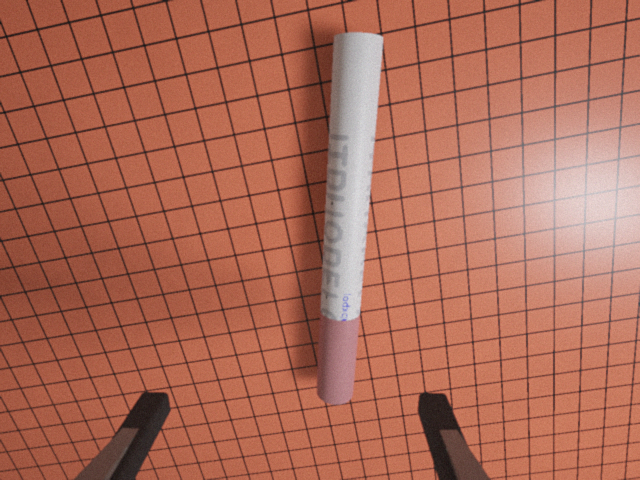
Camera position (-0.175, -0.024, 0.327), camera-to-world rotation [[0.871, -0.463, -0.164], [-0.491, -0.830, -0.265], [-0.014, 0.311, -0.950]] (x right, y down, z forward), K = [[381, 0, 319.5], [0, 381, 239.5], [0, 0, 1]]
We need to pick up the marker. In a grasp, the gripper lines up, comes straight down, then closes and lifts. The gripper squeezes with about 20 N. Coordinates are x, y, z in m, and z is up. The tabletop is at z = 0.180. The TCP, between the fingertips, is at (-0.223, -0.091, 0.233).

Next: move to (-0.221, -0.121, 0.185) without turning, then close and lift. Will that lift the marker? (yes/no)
yes

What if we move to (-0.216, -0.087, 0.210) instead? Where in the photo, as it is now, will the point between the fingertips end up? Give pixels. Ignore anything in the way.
(311, 340)

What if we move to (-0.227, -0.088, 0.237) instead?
(277, 410)

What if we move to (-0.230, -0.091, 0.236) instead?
(274, 416)
